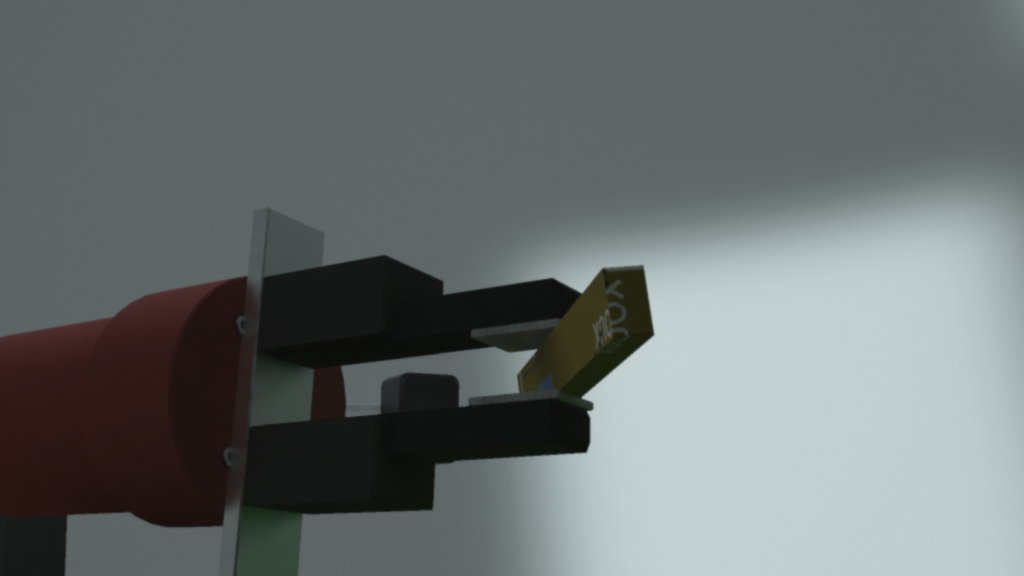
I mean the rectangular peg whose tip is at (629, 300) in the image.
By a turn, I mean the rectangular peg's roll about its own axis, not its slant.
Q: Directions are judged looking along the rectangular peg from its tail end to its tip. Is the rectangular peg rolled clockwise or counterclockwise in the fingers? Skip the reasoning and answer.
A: Clockwise
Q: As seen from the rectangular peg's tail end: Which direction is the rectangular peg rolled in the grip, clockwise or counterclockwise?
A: Clockwise
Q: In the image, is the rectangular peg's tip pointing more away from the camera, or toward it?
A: Toward
